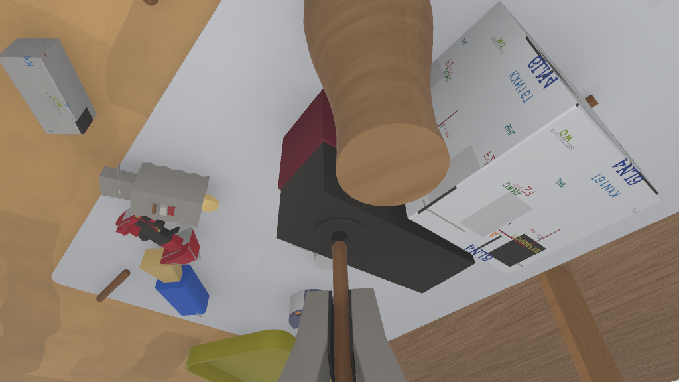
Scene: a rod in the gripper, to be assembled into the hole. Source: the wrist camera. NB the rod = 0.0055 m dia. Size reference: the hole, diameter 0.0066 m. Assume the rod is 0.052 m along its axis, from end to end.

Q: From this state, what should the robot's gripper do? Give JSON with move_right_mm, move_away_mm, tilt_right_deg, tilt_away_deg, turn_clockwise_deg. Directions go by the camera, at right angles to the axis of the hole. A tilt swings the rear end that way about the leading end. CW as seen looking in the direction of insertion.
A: {"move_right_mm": 0.0, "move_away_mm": -0.1, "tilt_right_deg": 0, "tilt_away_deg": 0, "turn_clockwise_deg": 0}
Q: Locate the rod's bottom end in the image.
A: [339, 242]
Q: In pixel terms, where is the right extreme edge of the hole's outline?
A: [347, 236]
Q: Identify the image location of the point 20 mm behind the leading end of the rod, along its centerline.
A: [340, 289]
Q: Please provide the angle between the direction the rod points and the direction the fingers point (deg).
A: 18.1
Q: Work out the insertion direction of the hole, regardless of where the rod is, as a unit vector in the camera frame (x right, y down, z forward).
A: [-0.03, -0.73, 0.68]
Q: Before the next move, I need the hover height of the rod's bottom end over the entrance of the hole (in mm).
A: 2.3
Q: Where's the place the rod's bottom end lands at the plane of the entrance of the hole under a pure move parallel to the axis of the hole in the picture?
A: [339, 237]
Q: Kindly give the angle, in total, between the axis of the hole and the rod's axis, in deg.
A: 0.1
